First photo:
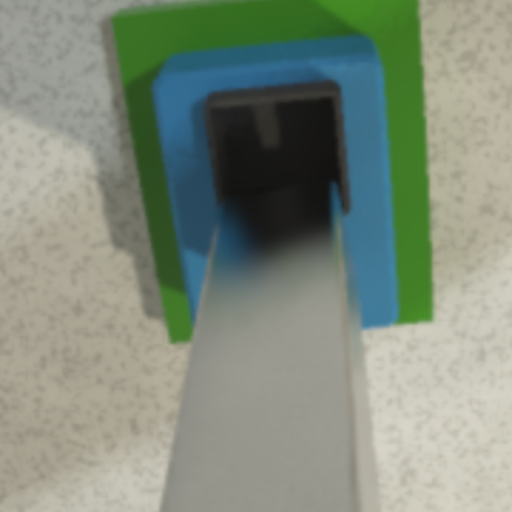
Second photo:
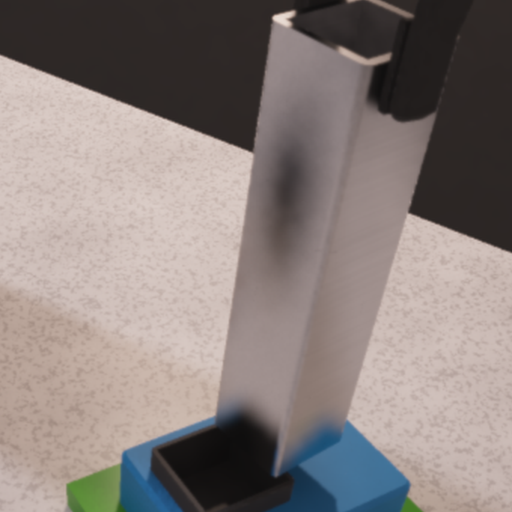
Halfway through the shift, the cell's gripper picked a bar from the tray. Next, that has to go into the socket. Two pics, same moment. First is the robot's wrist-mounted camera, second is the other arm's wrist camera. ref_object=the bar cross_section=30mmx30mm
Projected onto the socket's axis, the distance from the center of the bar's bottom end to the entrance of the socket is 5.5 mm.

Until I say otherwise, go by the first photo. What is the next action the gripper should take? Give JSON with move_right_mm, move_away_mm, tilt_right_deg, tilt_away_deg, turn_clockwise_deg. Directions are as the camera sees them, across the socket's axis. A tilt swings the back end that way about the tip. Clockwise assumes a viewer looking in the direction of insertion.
{"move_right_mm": -3.6, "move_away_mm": -20.3, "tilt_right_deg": 0, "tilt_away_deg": 0, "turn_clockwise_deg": 6}
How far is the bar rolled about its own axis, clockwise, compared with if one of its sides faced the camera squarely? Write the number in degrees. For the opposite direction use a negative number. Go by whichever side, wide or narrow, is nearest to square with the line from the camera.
-14
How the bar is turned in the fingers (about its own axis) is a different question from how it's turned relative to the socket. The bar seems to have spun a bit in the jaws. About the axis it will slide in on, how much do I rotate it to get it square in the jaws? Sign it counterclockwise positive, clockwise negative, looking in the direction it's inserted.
-14°
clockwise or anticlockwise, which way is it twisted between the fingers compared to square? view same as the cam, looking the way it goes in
anticlockwise
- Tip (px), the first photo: (288, 243)
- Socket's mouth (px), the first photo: (278, 160)
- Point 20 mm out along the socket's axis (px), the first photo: (276, 190)
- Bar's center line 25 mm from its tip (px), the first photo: (287, 291)
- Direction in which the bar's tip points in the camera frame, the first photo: [0.00, -0.45, 0.89]
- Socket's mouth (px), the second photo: (222, 464)
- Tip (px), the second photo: (277, 430)
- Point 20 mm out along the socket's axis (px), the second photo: (229, 419)
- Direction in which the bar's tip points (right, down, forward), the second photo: [-0.04, 0.69, 0.72]
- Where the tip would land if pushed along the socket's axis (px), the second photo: (274, 442)
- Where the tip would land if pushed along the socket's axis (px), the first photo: (289, 234)
